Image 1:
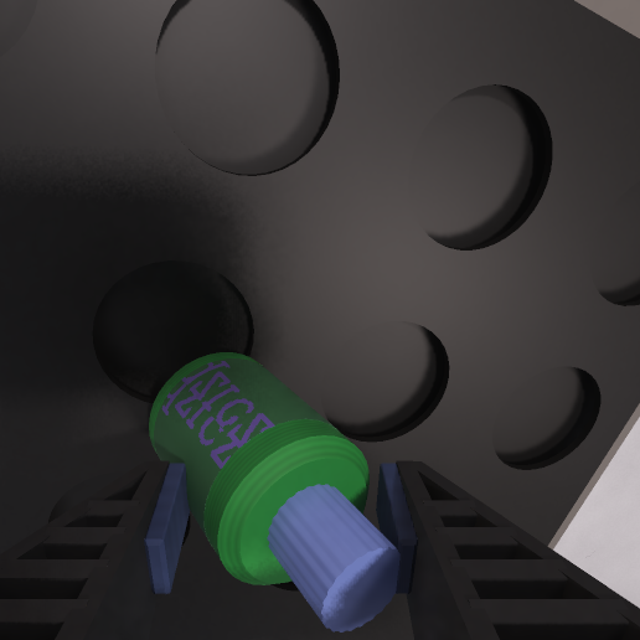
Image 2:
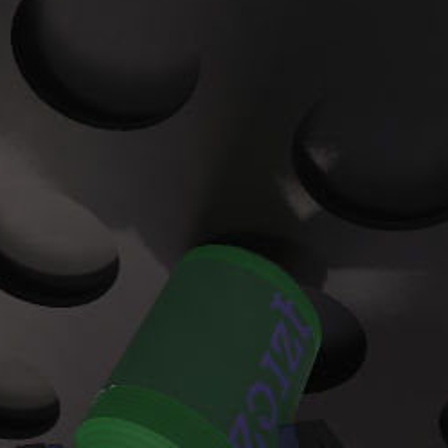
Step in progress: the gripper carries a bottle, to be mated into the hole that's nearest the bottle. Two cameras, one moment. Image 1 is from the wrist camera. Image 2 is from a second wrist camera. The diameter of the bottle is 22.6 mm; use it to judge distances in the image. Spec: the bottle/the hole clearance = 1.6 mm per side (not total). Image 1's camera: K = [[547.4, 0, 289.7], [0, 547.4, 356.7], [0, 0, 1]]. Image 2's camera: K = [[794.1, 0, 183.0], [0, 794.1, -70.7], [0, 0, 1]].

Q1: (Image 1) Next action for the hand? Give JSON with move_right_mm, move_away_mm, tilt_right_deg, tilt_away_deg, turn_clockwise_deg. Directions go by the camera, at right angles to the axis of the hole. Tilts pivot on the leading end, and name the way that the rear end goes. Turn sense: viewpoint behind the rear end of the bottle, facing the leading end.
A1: {"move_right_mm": -3.7, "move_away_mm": -12.7, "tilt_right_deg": -17, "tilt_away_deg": -1, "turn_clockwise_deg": 0}
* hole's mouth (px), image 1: [176, 337]
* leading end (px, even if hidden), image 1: [210, 409]
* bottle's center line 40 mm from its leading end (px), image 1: [347, 569]
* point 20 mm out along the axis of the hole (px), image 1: [183, 397]
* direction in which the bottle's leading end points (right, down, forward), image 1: [-0.50, -0.38, 0.78]
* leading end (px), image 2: [250, 296]
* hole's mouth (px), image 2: [281, 339]
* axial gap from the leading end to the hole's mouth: 3.1 mm
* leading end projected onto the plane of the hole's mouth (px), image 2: [252, 279]
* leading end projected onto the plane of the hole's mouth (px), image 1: [209, 400]
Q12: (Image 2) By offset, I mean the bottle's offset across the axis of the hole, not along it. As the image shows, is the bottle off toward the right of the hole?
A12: No
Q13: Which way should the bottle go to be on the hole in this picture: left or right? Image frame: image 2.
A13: right
